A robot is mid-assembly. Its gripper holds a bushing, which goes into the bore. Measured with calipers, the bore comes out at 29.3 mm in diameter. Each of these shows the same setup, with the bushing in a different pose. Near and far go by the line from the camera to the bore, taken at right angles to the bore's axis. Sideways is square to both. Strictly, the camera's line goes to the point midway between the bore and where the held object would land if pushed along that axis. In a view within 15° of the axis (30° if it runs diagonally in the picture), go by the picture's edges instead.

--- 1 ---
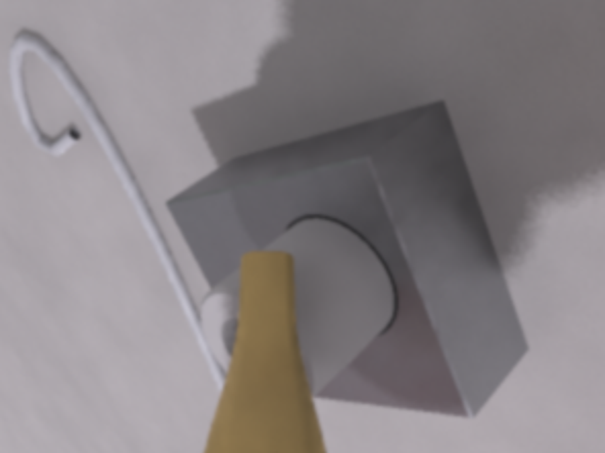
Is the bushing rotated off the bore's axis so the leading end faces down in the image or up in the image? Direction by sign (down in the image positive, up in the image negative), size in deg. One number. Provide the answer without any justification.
0
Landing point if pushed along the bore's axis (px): [336, 279]
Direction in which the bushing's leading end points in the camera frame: [0.64, -0.57, 0.51]

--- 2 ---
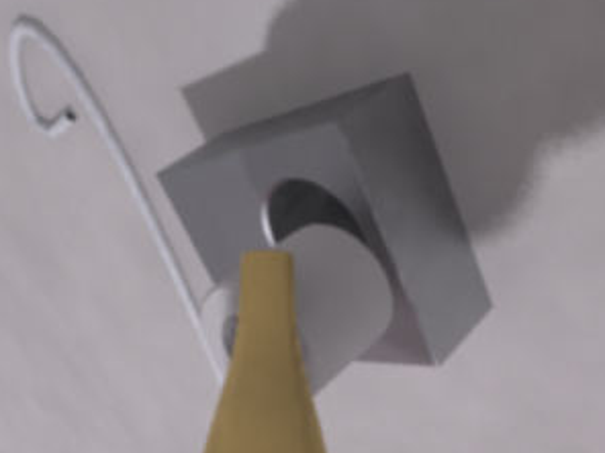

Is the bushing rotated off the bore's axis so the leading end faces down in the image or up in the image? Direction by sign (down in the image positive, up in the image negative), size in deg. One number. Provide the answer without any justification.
3
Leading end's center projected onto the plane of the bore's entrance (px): [360, 263]
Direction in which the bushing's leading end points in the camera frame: [0.63, -0.50, 0.59]

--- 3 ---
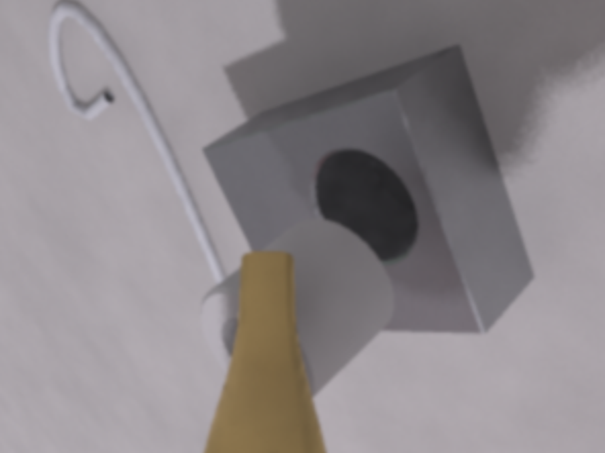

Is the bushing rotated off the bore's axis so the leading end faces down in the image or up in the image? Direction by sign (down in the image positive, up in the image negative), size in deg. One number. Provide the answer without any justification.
0
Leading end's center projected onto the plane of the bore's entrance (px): [397, 225]
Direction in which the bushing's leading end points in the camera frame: [0.64, -0.57, 0.51]

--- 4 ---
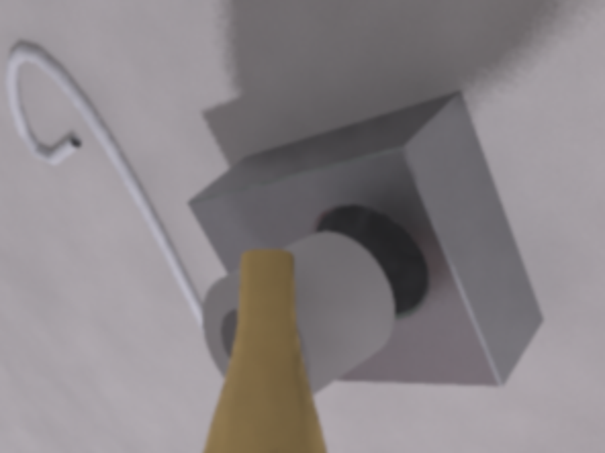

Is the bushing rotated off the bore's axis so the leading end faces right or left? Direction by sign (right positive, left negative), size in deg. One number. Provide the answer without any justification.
13
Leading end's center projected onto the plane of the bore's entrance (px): [367, 264]
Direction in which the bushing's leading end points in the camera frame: [0.68, -0.40, 0.61]

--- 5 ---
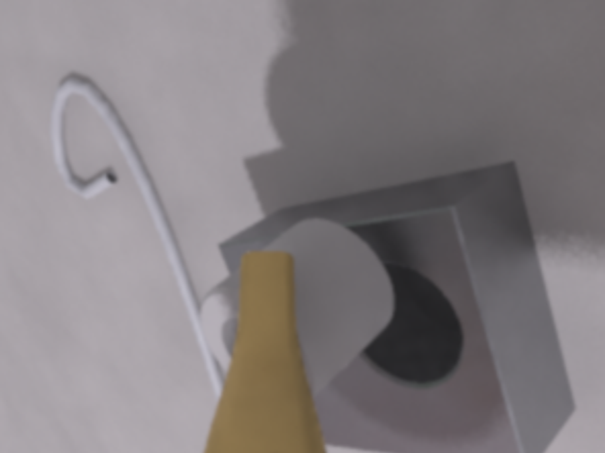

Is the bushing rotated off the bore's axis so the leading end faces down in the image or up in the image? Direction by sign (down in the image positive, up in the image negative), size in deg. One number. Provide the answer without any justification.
-4
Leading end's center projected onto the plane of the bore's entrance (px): [349, 270]
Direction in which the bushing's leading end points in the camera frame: [0.64, -0.57, 0.51]
